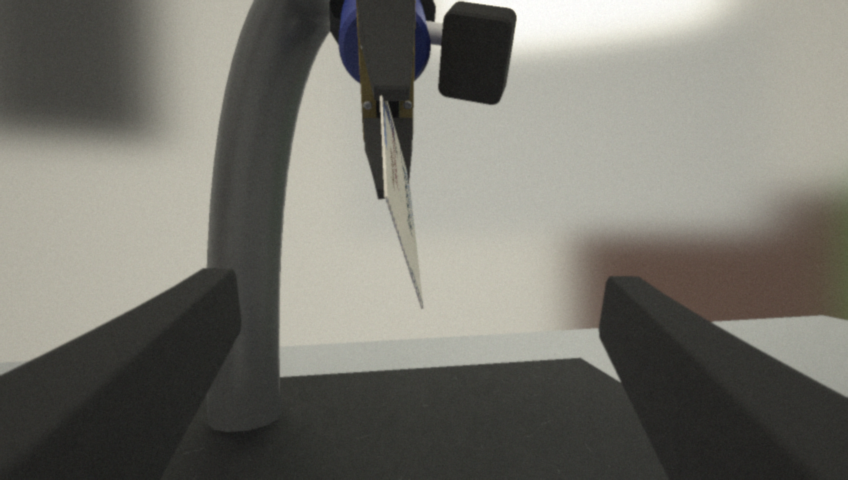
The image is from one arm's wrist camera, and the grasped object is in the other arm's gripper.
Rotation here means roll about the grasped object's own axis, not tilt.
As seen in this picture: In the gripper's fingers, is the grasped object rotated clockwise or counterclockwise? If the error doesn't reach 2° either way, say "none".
counterclockwise
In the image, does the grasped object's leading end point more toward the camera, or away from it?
toward
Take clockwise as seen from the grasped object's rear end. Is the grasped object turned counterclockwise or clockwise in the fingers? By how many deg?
clockwise, 14°
